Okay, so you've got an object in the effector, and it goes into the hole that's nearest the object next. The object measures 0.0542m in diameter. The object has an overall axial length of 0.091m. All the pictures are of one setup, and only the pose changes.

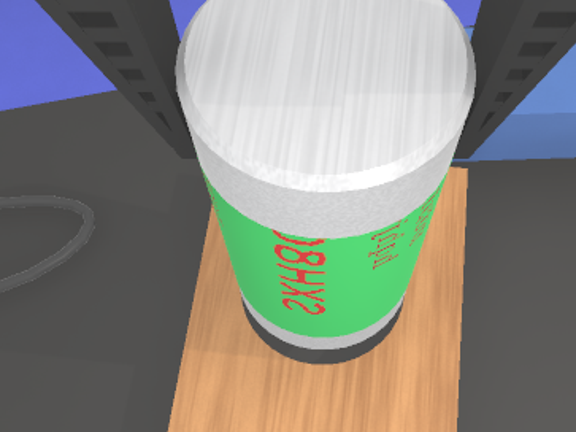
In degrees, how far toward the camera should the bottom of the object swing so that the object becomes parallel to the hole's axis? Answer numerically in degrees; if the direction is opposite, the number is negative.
-2
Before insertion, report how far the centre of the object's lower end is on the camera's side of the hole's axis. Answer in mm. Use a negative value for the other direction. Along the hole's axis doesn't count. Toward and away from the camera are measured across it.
+0.1
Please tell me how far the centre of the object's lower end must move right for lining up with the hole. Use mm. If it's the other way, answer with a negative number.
-0.1
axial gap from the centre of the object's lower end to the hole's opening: 12.3 mm

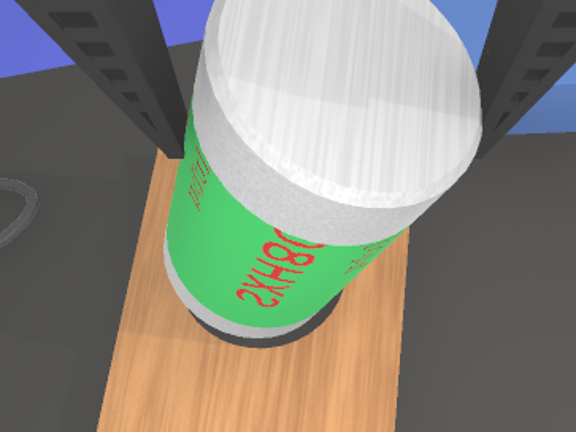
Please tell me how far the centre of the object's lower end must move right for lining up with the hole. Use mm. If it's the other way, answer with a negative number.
+2.6
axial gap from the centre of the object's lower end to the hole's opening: 8.4 mm

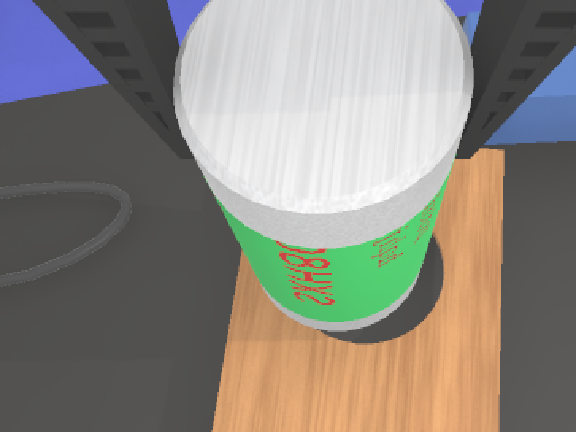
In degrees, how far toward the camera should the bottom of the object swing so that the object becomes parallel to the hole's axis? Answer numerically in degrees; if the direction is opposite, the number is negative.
+4
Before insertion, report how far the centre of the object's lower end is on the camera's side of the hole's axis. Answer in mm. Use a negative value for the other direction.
+1.4
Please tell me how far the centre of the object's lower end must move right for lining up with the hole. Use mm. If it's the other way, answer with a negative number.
+9.0
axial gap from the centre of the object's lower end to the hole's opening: 13.1 mm

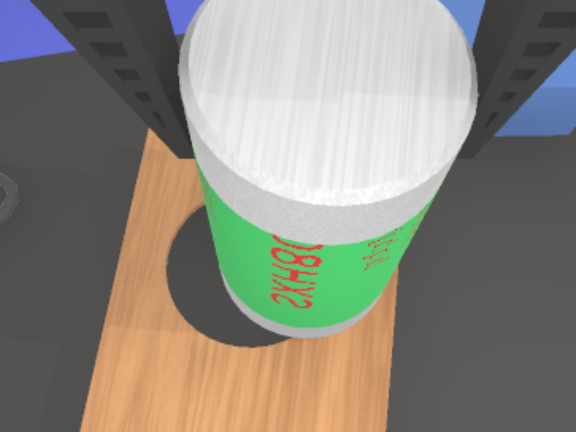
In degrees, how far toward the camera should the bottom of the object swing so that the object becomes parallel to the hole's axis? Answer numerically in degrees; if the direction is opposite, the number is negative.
0
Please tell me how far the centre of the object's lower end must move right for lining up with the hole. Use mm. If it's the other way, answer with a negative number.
-17.0
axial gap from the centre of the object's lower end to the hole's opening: 2.3 mm

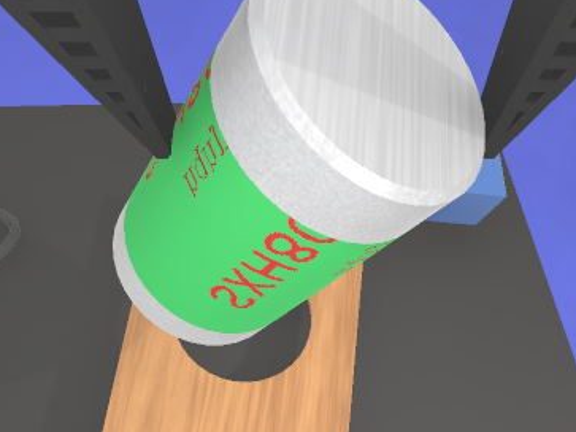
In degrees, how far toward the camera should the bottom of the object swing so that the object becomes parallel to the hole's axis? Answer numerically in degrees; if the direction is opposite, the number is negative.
-6
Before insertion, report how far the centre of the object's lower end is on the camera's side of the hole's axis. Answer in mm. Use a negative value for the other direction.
+8.8
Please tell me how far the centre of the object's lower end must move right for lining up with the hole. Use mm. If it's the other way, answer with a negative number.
+18.8
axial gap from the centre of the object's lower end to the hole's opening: 55.5 mm

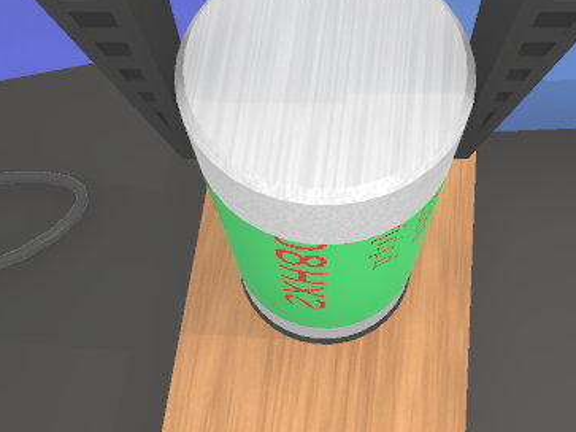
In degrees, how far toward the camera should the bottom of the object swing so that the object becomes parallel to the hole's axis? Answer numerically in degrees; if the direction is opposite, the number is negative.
0
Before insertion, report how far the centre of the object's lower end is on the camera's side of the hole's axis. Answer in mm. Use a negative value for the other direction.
0.0
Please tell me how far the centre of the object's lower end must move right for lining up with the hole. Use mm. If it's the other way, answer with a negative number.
0.0
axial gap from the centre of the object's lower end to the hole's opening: 1.6 mm
